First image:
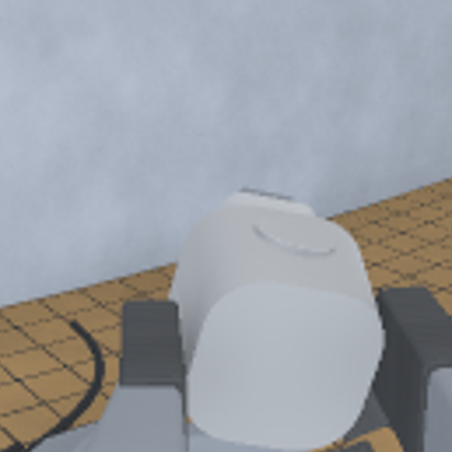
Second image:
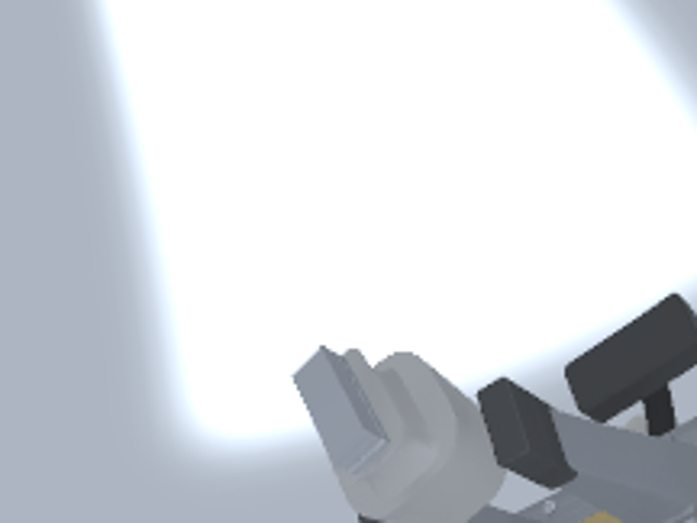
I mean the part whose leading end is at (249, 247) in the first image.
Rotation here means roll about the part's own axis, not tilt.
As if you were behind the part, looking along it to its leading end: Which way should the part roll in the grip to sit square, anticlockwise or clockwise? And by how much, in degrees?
anticlockwise, 14 degrees
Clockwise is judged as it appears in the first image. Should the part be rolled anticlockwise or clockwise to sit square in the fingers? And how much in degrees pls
anticlockwise, 14 degrees
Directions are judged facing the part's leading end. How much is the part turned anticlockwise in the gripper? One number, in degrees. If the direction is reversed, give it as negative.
14
